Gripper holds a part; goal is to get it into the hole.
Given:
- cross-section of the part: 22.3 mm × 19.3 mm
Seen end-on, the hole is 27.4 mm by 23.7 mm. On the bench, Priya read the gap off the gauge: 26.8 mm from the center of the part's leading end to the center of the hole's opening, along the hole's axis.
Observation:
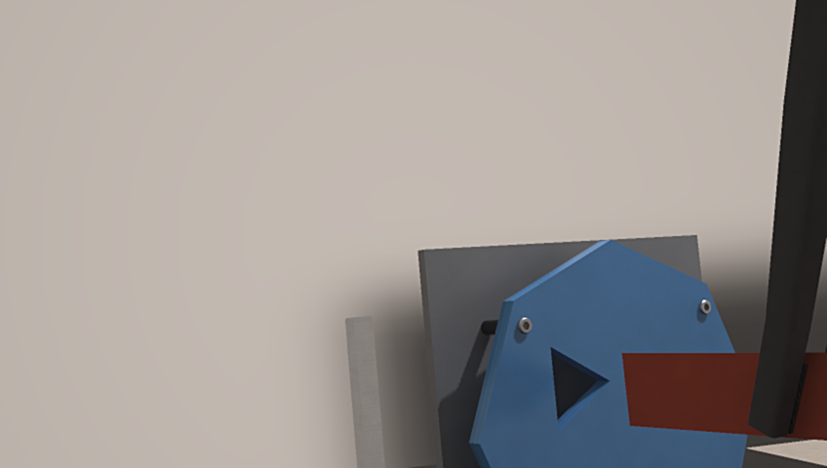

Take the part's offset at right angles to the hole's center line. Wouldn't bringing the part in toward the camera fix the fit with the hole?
Yes
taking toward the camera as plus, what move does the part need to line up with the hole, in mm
+4.1 mm
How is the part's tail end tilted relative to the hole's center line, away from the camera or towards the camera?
Away
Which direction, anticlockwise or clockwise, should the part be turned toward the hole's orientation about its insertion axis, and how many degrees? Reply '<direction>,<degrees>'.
clockwise,2
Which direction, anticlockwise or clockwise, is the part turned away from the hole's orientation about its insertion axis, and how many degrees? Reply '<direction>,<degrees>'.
anticlockwise,2
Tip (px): (639, 386)
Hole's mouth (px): (573, 386)
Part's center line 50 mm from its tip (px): (777, 390)
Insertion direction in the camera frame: [-0.51, 0.11, 0.86]
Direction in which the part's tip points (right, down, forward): [-0.57, 0.09, 0.81]
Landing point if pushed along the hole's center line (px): (583, 384)
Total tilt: 5°
